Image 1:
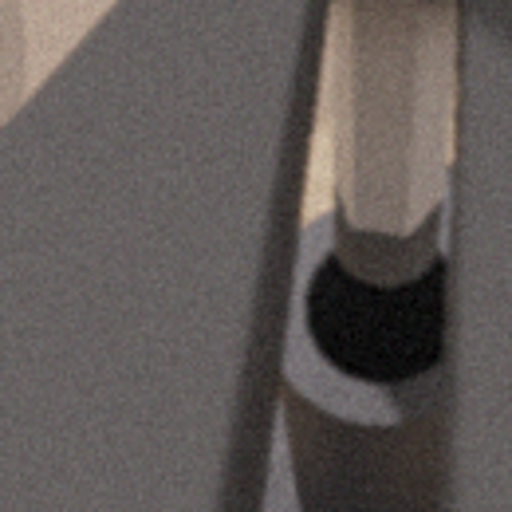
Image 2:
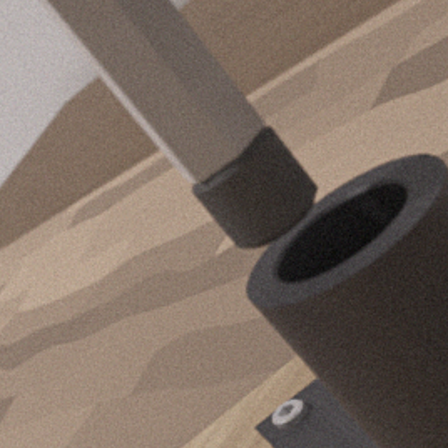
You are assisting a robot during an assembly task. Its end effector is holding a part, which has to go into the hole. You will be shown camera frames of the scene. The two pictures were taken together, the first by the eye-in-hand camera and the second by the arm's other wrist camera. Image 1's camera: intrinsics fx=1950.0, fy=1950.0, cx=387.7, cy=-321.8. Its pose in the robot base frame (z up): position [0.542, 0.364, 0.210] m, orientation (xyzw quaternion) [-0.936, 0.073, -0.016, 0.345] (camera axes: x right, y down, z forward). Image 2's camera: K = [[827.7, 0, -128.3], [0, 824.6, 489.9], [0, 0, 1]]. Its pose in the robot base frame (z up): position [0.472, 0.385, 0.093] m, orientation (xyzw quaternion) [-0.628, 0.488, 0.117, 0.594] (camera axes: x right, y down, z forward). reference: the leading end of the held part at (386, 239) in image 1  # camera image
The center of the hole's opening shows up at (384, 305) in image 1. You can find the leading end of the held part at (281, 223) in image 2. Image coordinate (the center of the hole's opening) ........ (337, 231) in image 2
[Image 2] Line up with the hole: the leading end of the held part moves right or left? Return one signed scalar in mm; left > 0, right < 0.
-3.2
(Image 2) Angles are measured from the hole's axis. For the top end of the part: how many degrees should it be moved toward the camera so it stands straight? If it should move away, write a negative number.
+2°
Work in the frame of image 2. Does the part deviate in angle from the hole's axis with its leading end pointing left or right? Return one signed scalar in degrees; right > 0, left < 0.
-1
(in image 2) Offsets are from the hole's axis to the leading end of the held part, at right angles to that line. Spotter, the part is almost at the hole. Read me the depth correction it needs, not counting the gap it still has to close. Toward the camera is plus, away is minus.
+2.9 mm
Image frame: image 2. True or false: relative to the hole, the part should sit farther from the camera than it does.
False
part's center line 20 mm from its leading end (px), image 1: (390, 121)
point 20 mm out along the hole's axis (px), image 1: (377, 196)
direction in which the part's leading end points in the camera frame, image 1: [-0.02, 0.66, 0.75]
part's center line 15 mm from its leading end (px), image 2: (188, 108)
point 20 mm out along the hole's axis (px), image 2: (208, 73)
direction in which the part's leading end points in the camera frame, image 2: [0.71, 0.66, 0.24]
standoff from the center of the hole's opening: 3.1 mm
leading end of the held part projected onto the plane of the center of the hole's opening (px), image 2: (299, 245)
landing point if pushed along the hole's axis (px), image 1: (386, 255)
